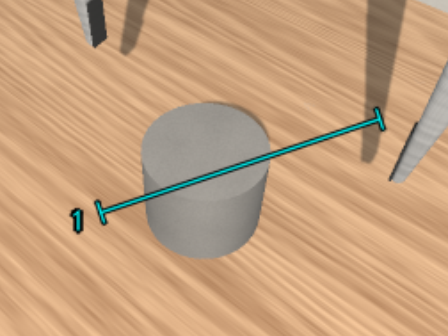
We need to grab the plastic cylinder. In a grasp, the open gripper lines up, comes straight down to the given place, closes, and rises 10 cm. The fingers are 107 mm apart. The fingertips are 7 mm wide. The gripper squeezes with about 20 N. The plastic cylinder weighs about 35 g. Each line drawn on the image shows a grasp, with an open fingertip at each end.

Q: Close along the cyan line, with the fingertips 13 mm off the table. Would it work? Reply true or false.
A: true
